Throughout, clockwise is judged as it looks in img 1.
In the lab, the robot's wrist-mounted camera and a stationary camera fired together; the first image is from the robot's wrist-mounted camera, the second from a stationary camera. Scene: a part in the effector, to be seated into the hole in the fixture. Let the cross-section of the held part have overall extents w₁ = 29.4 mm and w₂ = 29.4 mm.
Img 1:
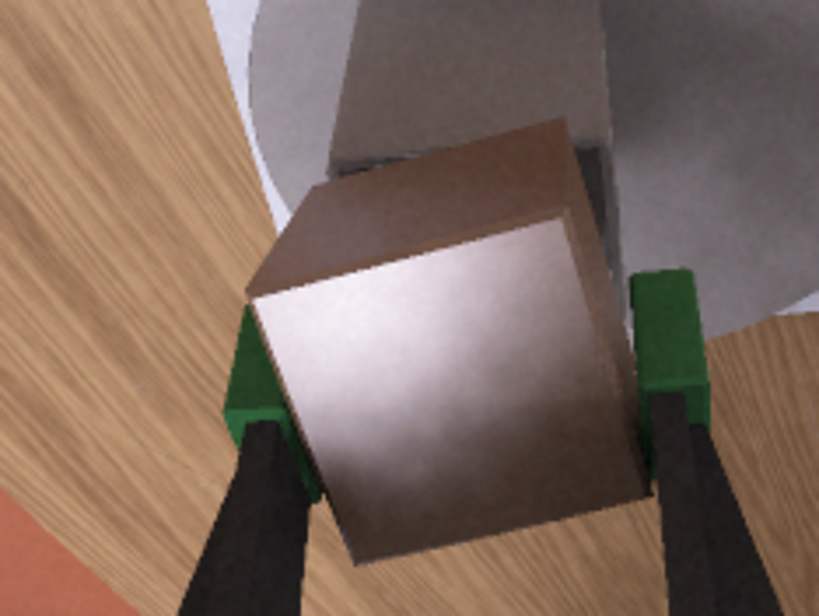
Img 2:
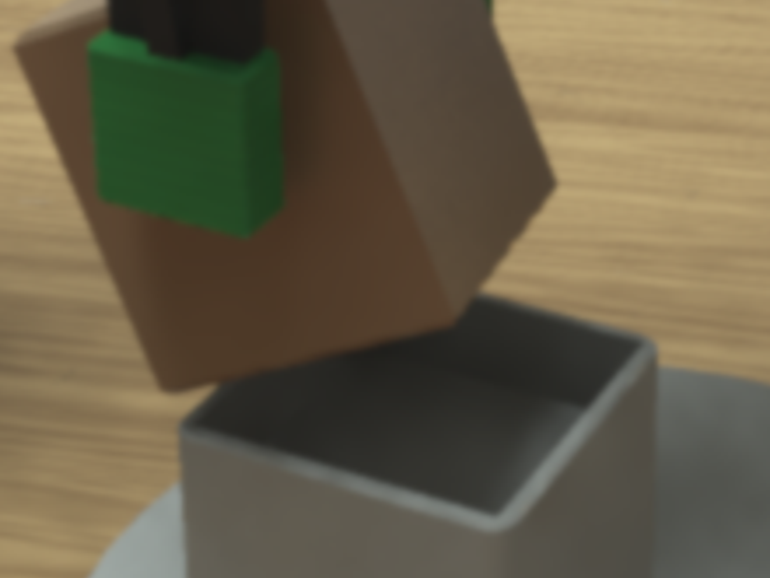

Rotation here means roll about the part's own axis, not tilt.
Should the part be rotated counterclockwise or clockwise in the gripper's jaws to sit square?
clockwise
